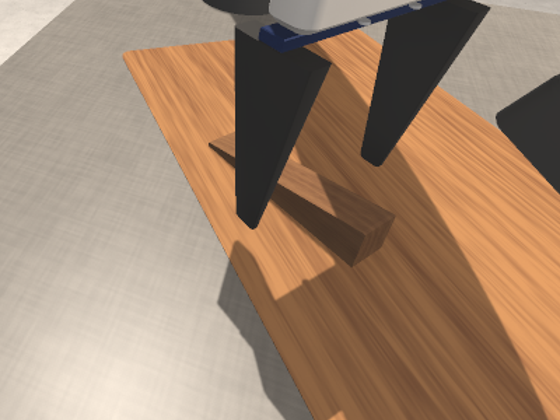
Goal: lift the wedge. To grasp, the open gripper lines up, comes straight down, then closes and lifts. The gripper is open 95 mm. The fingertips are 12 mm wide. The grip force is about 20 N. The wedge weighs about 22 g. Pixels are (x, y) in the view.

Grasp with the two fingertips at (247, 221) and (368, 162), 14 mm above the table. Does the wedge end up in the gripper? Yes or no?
Yes
